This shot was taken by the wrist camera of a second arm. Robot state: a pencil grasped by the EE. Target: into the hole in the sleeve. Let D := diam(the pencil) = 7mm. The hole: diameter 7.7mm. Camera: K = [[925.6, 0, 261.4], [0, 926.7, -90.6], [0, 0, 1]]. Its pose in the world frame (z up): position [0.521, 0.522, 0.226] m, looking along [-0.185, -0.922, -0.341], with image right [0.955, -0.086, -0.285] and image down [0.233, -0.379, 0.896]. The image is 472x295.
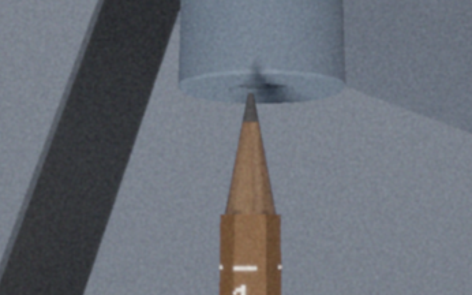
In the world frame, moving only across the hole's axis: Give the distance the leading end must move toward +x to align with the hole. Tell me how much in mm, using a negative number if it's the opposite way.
-0.2
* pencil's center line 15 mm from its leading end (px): x=250, y=225
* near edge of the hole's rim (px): x=262, y=84
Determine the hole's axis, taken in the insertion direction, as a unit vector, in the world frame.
[-0.28, 0.01, -0.96]
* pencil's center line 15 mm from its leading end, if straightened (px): x=250, y=225
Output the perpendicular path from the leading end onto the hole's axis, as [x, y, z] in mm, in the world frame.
[-0.2, -17.1, -0.2]
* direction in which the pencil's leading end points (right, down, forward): [0.00, -0.95, 0.32]
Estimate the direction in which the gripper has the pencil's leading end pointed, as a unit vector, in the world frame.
[-0.28, 0.06, -0.96]
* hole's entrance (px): x=261, y=89
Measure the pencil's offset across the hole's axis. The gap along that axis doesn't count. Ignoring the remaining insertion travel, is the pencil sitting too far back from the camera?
No.
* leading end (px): x=250, y=93
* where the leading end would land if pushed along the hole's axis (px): x=250, y=63
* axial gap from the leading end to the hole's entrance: 3.6 mm
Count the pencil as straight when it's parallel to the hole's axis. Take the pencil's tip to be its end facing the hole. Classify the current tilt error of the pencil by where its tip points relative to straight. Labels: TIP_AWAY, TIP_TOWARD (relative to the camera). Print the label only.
TIP_TOWARD
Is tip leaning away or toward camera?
toward
